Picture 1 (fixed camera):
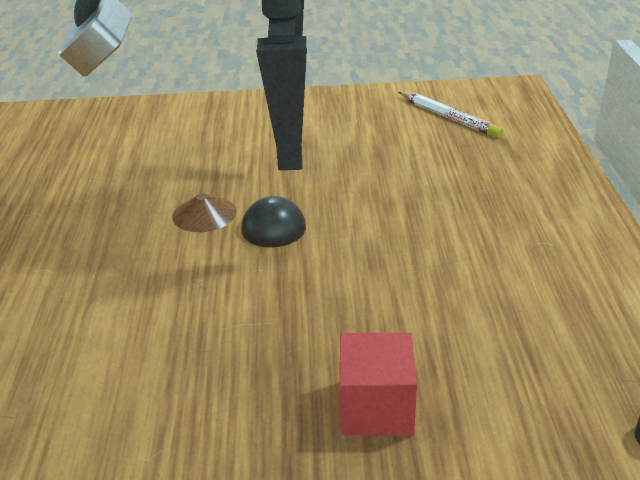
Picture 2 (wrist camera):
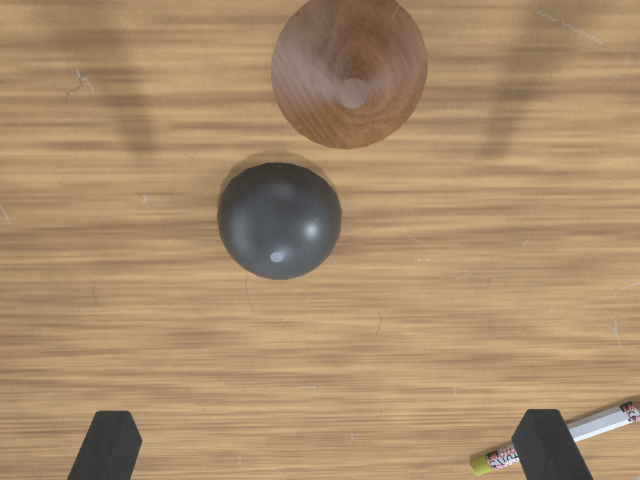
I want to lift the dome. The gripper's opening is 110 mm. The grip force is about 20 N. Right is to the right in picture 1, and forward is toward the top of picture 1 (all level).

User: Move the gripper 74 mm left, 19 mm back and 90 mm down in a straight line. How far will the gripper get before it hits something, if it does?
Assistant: About 105 mm
